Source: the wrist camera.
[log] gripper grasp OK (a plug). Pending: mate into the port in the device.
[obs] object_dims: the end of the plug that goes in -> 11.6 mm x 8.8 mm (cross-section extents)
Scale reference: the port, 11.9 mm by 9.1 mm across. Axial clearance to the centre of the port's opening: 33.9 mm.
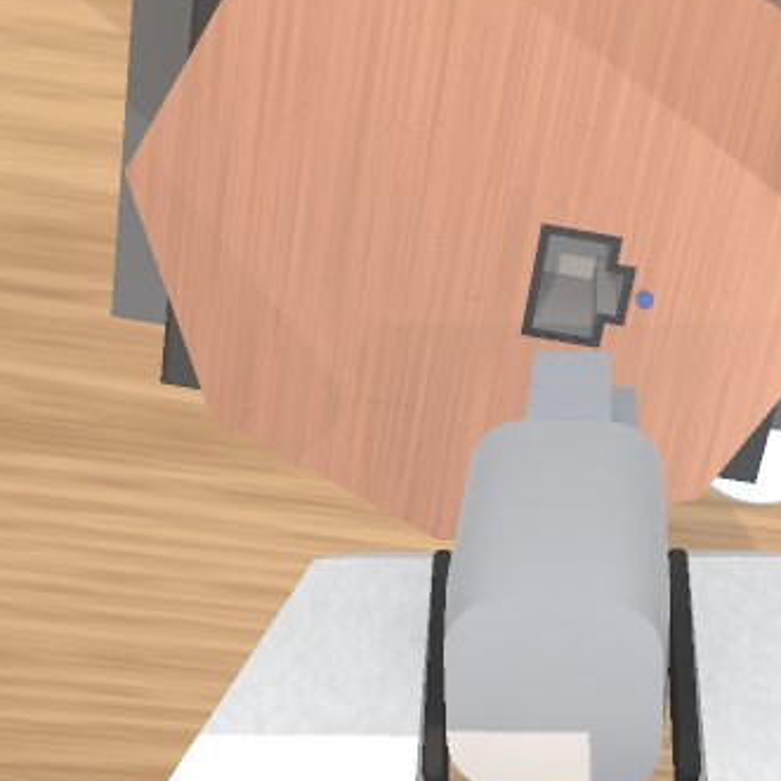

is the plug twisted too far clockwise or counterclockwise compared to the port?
counterclockwise
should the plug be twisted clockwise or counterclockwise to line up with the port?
clockwise
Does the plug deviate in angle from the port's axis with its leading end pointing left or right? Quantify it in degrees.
Right, 1 degree
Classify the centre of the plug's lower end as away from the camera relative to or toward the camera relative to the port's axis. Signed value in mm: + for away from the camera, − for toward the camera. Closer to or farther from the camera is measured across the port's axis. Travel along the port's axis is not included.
-5.1
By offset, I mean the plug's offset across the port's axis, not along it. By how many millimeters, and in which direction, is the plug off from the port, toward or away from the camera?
5.1 mm toward the camera
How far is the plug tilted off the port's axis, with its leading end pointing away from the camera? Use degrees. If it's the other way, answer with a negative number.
3
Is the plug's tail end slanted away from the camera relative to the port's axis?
No
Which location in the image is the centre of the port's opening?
(571, 286)
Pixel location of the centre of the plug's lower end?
(573, 410)
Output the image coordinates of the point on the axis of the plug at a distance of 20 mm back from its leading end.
(564, 546)
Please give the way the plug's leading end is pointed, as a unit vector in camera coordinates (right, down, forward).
[0.04, -0.30, 0.95]
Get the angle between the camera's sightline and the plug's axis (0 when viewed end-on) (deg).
29 degrees
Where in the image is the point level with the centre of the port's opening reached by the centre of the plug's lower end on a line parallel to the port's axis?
(578, 246)
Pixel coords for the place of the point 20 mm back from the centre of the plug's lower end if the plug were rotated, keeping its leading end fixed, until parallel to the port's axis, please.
(568, 558)
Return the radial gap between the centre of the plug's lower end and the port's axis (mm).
5.1 mm
